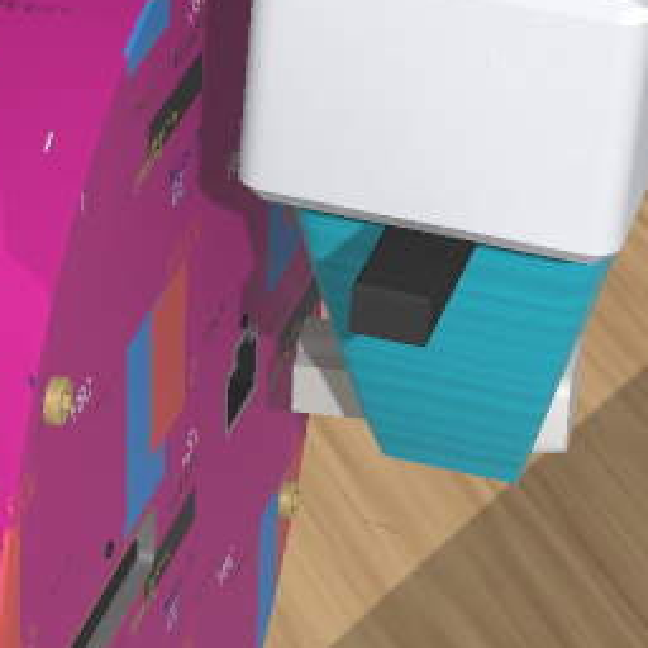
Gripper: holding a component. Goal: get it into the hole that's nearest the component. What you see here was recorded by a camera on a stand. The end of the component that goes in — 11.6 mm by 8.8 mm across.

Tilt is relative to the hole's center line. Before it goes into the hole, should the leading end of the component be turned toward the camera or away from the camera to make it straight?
away
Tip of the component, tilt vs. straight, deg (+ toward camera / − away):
4.3°
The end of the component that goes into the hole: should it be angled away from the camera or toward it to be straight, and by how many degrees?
Away from the camera, 4.3°
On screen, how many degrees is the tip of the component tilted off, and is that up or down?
3.1°, down
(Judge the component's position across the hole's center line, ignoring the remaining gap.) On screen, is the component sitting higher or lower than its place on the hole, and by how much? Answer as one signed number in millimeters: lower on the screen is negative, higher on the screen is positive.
+3.3 mm
